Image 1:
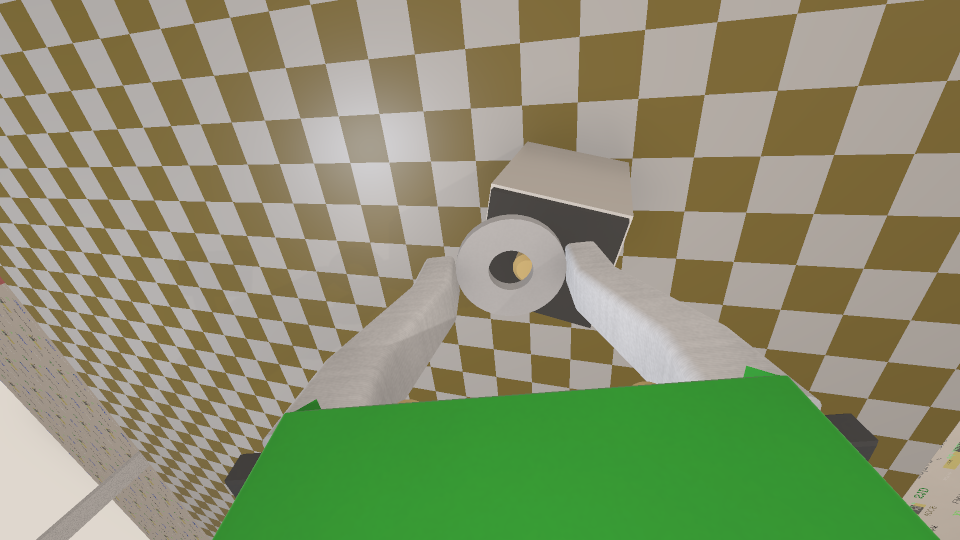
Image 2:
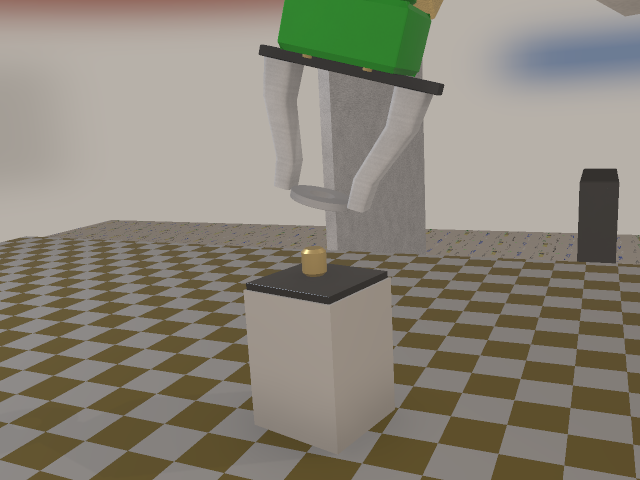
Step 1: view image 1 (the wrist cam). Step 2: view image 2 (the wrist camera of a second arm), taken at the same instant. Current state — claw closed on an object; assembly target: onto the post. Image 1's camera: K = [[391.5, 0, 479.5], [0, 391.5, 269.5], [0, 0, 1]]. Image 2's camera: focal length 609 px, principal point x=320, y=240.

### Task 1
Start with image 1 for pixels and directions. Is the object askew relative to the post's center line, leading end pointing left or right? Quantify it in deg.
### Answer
left, 14°

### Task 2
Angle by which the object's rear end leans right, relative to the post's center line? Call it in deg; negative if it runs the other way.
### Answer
+14

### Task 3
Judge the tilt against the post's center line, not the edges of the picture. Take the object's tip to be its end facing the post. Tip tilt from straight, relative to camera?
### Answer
7° away from the camera.

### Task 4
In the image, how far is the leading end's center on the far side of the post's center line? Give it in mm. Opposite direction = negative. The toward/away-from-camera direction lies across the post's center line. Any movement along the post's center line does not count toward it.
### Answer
-15

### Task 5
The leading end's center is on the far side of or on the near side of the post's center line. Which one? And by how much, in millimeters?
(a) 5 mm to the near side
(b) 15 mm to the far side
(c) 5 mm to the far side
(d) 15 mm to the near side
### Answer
d
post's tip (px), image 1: x=528, y=271
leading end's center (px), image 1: x=510, y=264
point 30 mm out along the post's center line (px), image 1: x=512, y=313
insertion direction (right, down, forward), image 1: [0.29, -0.49, 0.82]
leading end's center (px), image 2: x=320, y=201
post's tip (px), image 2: x=313, y=247
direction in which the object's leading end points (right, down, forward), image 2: [-0.20, 0.93, 0.30]
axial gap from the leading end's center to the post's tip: 24 mm
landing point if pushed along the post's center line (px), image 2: x=323, y=241
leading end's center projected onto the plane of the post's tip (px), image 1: x=524, y=235

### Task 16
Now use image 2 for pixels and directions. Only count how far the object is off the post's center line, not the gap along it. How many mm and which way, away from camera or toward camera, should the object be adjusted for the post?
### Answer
15 mm toward the camera.

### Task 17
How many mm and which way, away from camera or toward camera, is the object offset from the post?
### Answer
15 mm away from the camera.
